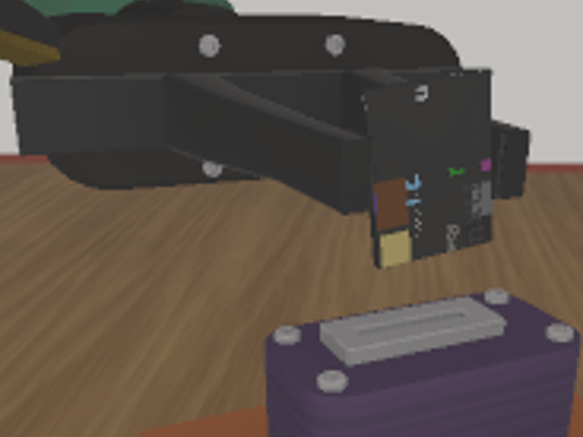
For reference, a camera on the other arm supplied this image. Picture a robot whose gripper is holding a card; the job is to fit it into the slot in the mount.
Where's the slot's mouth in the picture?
[412, 320]
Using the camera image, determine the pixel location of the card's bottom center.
[434, 253]
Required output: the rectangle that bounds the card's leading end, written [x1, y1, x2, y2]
[373, 238, 492, 269]
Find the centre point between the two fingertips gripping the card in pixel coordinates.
[438, 171]
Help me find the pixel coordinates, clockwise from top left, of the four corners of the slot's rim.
[354, 328], [460, 308], [468, 313], [361, 333]
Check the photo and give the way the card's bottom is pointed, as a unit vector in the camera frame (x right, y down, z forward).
[0.10, 0.89, 0.43]
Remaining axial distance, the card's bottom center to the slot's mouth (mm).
16.8 mm
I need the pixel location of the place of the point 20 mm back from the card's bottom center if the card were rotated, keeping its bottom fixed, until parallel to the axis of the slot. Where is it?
[439, 147]
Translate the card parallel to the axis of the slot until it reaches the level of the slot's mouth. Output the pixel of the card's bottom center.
[429, 334]
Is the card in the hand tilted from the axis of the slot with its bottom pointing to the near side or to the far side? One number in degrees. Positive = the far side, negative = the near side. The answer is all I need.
3
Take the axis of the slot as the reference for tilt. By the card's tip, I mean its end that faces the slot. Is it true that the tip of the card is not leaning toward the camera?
Yes
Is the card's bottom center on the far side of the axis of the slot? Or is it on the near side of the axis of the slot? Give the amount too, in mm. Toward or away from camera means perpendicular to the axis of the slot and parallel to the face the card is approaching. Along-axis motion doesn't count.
Near side, 6.7 mm
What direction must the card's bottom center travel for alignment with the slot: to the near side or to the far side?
Far side
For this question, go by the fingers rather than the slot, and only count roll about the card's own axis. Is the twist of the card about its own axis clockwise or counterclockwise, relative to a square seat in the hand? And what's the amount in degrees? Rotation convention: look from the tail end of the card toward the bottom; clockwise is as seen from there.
Clockwise, 3°
